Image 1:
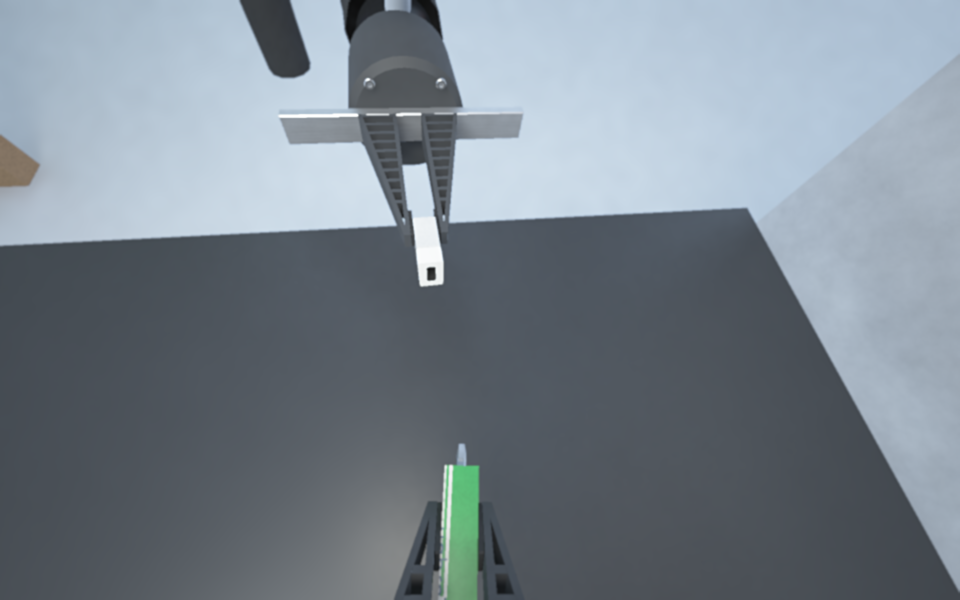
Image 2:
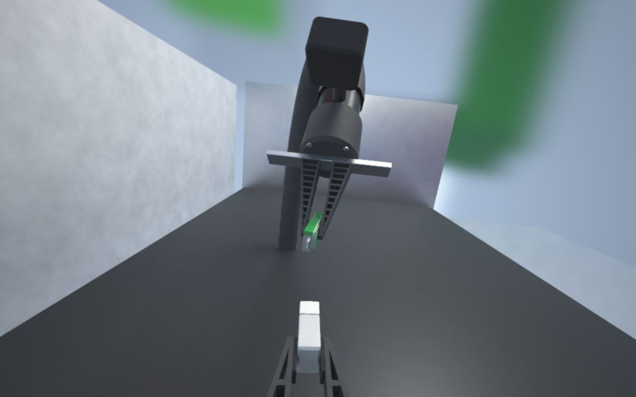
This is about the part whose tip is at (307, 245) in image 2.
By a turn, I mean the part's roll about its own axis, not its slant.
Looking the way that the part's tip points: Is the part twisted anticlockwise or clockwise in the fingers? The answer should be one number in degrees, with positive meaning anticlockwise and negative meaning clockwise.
0
